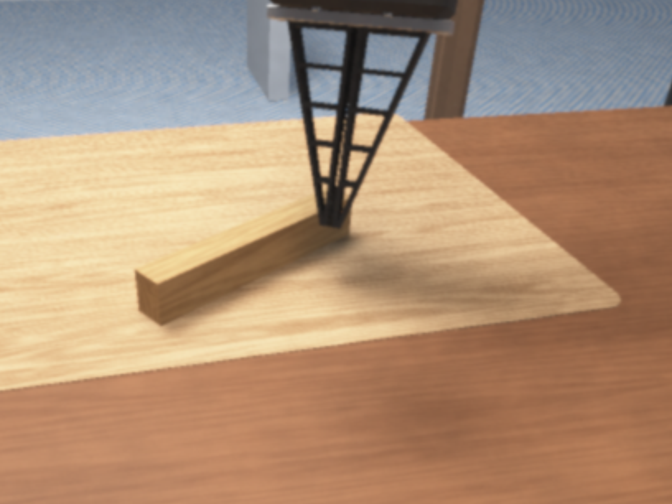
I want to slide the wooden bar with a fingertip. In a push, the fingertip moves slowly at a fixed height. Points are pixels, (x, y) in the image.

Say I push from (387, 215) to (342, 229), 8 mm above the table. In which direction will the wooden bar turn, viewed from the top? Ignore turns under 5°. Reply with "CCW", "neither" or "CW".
neither
